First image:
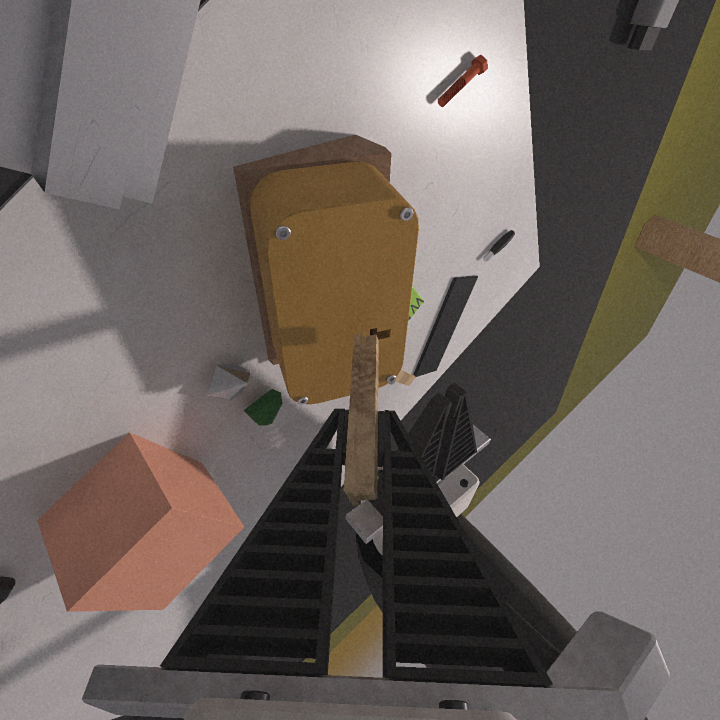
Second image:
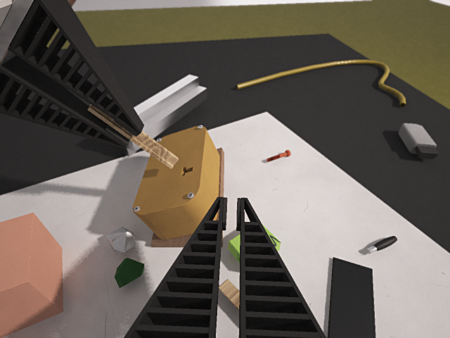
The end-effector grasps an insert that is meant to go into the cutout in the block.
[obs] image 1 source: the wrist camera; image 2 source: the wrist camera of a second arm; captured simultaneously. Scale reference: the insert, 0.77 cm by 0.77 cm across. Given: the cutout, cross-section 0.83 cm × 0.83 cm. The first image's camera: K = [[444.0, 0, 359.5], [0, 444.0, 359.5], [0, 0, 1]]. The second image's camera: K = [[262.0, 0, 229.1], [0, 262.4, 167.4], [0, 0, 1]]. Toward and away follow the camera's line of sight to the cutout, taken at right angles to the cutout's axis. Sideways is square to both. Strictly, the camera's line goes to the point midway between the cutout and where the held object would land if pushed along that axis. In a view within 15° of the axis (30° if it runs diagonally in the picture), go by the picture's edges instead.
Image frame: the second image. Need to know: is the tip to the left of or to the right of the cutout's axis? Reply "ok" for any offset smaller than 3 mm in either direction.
left

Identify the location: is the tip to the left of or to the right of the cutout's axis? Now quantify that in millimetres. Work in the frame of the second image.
4 mm left

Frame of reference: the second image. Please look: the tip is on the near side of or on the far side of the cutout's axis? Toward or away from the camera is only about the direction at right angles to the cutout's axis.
far side

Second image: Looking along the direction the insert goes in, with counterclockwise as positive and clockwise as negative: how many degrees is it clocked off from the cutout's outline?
17°

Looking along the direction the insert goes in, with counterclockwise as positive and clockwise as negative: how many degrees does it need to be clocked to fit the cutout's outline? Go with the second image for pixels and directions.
-17°

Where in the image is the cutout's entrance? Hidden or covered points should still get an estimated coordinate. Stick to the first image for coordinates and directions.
(380, 335)

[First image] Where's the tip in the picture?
(367, 339)

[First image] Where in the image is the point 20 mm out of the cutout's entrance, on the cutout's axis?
(400, 371)

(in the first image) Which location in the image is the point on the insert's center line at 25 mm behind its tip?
(365, 390)

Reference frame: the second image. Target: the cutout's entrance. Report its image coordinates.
(187, 170)

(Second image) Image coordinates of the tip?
(175, 162)

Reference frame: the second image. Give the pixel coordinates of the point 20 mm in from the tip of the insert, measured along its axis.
(152, 146)

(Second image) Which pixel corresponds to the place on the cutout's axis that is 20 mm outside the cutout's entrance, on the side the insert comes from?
(173, 149)

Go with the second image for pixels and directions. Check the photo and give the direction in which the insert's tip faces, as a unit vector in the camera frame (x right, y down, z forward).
[0.66, 0.55, 0.52]

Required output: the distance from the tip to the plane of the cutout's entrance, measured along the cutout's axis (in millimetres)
5

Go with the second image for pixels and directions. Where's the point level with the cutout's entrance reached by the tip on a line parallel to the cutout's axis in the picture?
(178, 168)

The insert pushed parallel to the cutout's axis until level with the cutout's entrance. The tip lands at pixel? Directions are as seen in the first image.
(362, 329)

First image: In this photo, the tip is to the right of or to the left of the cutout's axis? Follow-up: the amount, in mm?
5 mm left
